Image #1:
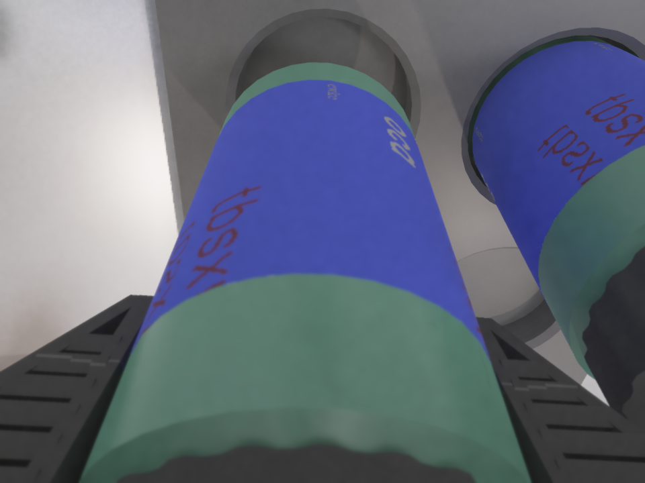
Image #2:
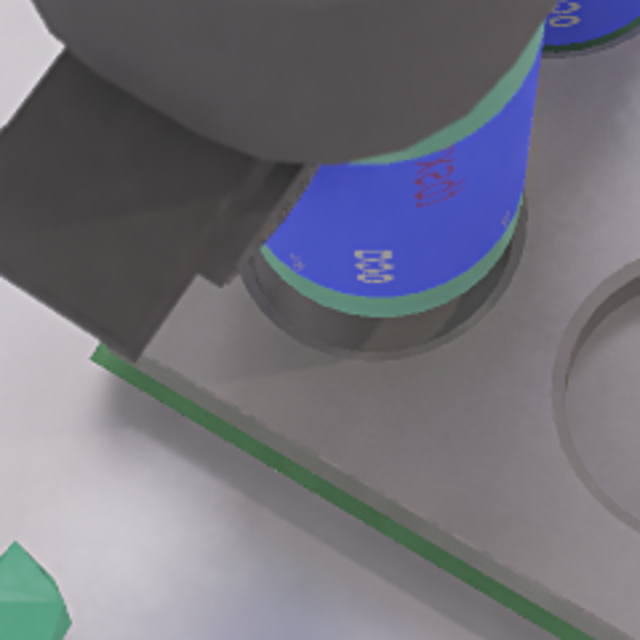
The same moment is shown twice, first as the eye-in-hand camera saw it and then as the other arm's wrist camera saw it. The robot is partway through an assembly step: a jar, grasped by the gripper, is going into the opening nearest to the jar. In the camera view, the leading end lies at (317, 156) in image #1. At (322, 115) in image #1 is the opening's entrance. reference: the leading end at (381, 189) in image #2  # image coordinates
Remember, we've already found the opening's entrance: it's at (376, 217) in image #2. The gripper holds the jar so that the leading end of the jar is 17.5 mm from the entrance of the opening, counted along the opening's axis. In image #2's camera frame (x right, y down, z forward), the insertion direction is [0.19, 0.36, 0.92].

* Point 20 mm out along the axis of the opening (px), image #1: (318, 148)
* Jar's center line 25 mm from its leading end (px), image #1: (315, 222)
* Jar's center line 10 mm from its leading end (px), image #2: (380, 164)
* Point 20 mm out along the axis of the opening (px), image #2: (364, 172)
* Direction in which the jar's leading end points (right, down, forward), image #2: [0.12, 0.36, 0.92]
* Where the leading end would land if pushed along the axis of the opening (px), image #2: (391, 227)
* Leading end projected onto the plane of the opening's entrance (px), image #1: (320, 127)
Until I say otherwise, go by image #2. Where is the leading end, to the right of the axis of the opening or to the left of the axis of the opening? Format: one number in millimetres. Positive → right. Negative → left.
+2.0
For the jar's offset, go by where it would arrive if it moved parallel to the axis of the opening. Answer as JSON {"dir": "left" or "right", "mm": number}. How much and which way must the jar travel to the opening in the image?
{"dir": "left", "mm": 2.0}
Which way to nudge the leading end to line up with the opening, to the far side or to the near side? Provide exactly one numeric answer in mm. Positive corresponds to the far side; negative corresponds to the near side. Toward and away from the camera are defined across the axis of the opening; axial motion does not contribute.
+2.3
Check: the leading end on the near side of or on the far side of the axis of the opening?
Near side
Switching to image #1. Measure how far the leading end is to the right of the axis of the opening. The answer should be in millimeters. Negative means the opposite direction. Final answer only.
-0.1
